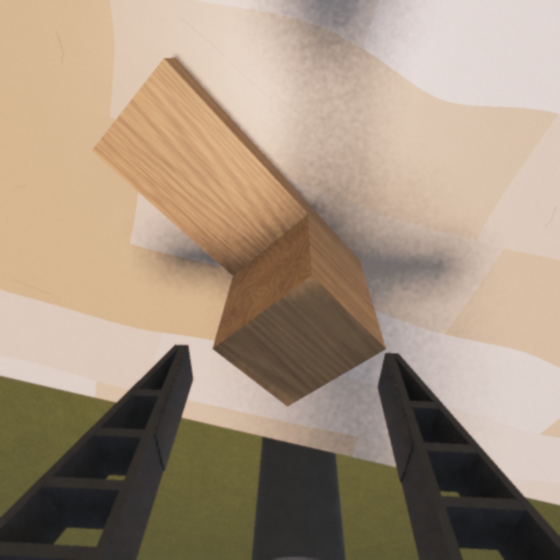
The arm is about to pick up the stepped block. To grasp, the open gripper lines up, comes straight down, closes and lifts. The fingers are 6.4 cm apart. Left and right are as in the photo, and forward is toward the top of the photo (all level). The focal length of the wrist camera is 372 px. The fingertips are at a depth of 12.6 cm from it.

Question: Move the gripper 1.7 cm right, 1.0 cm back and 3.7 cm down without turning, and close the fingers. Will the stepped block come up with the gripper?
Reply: No

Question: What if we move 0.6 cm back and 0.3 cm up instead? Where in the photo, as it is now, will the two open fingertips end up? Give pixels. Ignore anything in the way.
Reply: [191, 381] and [379, 389]

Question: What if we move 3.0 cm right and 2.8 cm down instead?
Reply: [282, 314] and [443, 320]
